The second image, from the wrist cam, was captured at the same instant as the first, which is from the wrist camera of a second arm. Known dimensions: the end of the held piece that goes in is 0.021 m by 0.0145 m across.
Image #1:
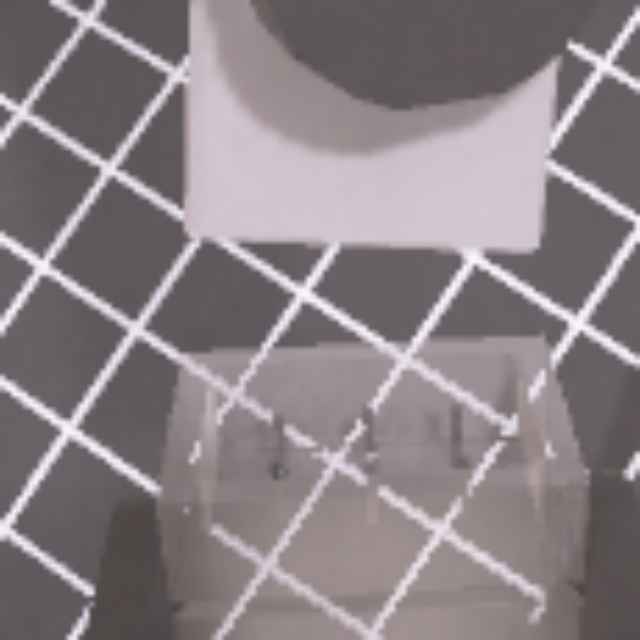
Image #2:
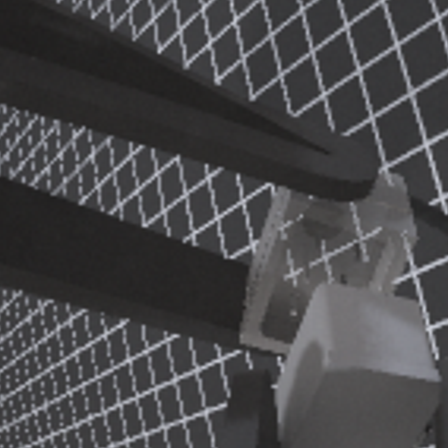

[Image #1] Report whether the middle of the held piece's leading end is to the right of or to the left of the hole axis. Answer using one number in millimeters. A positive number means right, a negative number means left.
0.1
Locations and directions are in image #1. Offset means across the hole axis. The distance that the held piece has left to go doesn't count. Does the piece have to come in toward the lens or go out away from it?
in
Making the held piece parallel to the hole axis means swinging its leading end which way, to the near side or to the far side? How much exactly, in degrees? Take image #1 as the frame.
6 deg to the far side
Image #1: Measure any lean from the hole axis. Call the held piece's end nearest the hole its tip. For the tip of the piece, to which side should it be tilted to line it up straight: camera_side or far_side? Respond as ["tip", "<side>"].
["tip", "far_side"]
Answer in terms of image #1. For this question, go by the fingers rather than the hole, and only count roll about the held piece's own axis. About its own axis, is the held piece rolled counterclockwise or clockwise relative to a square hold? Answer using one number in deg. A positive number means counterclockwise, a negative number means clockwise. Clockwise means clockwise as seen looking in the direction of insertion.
-22
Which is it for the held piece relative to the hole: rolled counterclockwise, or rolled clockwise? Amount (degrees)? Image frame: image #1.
1 deg counterclockwise
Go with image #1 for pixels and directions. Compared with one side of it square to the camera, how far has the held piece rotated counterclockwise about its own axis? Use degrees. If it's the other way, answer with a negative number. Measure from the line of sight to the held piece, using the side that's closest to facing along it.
3
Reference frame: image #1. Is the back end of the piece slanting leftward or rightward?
It slants rightward.
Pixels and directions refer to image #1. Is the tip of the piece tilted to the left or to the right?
The tip is tilted to the left.
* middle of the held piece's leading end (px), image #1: (359, 213)
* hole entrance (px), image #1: (367, 412)
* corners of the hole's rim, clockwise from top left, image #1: (211, 366), (518, 351), (546, 465), (194, 483)
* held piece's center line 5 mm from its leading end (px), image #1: (364, 136)
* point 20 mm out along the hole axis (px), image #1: (353, 121)
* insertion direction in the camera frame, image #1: [0.03, 0.87, 0.50]
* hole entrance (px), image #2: (325, 292)
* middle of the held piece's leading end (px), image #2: (345, 347)
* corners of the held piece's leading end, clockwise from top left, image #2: (318, 278), (423, 300), (368, 407), (273, 391)
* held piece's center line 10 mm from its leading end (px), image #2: (353, 400)
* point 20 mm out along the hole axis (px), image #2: (326, 372)
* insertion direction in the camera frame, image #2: [-0.07, -0.54, 0.84]
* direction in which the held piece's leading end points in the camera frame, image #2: [-0.13, -0.64, 0.75]
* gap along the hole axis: 12.9 mm
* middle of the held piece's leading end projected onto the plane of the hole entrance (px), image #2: (342, 297)
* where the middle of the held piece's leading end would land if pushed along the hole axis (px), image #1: (368, 391)
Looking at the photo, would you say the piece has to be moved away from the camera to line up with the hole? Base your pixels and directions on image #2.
No
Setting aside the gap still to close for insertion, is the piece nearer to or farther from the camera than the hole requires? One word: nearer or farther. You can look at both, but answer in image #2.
farther
